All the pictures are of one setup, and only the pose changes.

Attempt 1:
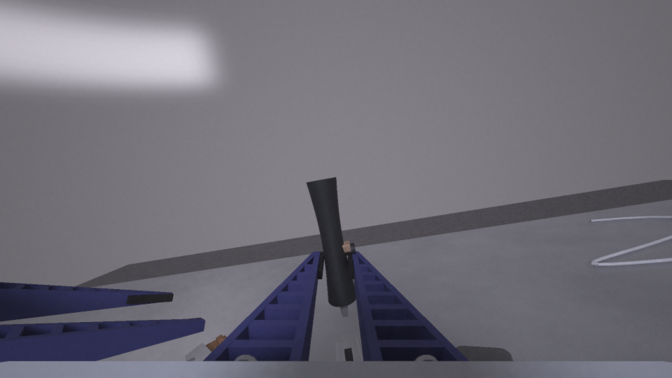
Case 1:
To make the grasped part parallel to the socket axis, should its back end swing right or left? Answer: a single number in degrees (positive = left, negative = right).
0

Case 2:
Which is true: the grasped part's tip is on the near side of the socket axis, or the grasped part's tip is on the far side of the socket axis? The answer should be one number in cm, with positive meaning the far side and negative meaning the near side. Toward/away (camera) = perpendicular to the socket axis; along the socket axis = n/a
-0.05
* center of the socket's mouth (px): [348, 356]
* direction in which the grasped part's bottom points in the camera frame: [0.18, 0.98, 0.05]

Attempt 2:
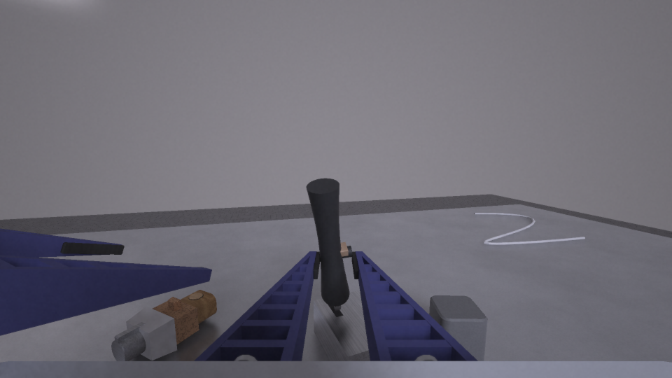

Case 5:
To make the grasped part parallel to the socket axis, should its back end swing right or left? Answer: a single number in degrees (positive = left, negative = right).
-5

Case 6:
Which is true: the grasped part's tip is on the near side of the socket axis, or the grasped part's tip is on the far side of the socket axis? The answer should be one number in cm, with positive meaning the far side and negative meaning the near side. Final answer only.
0.15
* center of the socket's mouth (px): [335, 309]
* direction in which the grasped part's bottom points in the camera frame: [0.09, 0.93, 0.35]

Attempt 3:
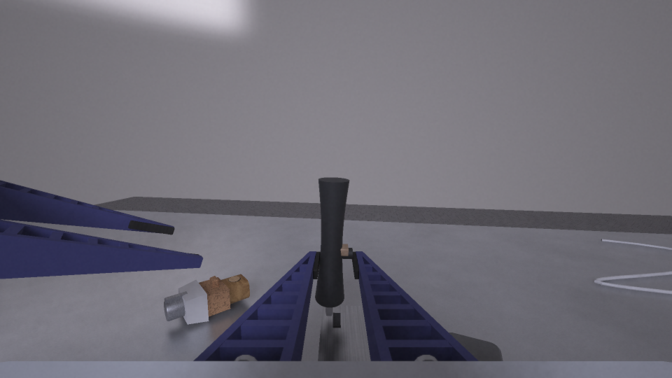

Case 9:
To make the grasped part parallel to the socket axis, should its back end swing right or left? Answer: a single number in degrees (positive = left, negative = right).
2

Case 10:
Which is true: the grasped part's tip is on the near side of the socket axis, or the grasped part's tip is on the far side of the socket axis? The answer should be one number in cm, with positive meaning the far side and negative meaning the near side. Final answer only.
0.11
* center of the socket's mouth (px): [336, 320]
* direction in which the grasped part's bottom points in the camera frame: [-0.04, 0.99, 0.15]

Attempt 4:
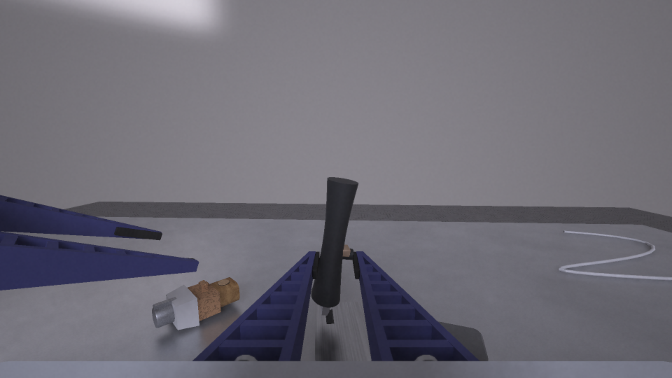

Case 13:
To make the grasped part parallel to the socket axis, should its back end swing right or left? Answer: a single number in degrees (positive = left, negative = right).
8

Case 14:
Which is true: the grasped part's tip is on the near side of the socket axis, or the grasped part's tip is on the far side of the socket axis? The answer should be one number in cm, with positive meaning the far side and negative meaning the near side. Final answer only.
-0.42
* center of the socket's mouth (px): [329, 316]
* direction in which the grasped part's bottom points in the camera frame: [-0.14, 0.98, 0.15]

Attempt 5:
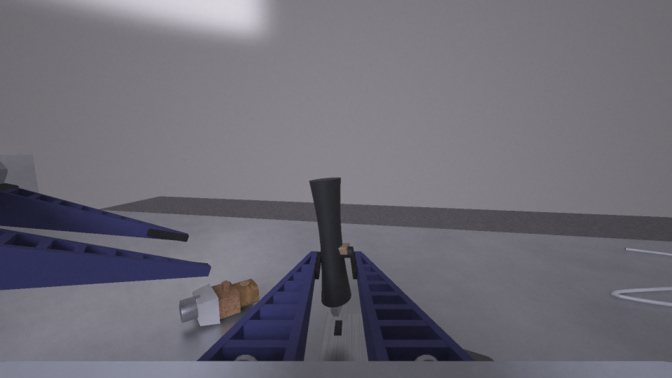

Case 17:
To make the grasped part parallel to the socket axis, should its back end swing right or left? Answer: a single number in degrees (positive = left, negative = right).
-5

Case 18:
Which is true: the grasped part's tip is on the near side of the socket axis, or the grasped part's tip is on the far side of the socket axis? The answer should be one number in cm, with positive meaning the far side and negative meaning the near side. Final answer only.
-0.44
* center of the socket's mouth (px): [338, 327]
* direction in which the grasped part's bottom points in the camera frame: [0.09, 0.99, 0.10]

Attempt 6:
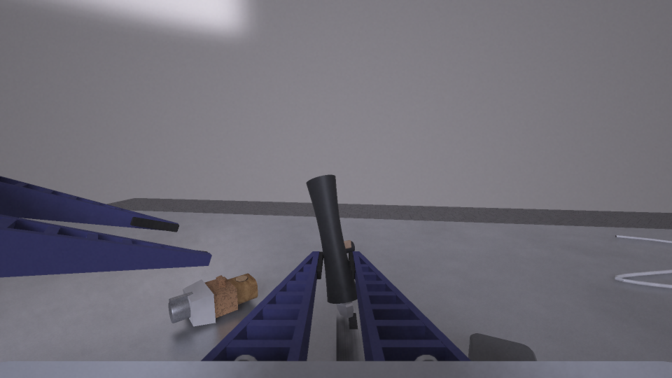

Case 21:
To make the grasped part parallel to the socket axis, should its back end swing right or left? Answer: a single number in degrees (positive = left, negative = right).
-12
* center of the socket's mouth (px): [352, 320]
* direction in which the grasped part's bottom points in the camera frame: [0.19, 0.97, -0.17]

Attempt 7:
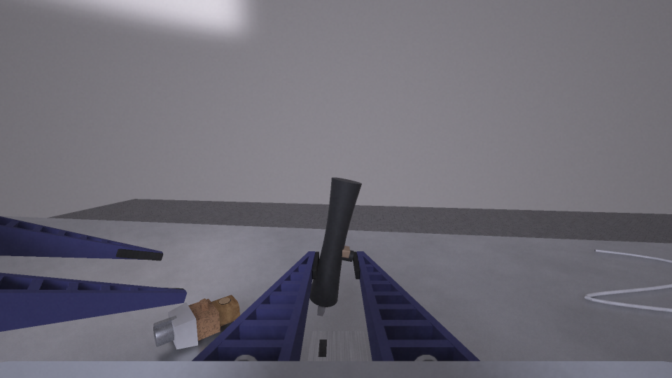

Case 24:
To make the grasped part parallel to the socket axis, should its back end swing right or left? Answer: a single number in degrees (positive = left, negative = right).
11

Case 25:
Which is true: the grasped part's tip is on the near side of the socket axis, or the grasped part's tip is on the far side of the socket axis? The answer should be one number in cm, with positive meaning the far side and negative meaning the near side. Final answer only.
0.11
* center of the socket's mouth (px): [322, 347]
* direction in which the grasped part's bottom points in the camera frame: [-0.19, 0.98, 0.10]

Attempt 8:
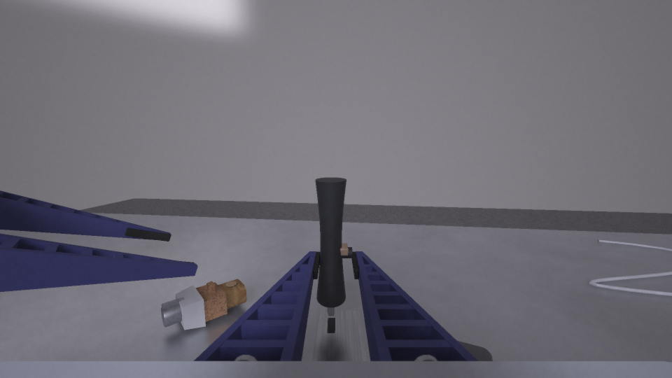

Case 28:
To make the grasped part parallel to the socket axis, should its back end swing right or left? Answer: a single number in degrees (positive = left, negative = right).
0

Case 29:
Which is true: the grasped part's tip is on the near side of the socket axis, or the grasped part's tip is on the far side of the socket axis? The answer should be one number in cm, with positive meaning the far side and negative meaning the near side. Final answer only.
0.00
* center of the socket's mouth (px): [331, 325]
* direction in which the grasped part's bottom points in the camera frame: [0.00, 0.99, 0.15]
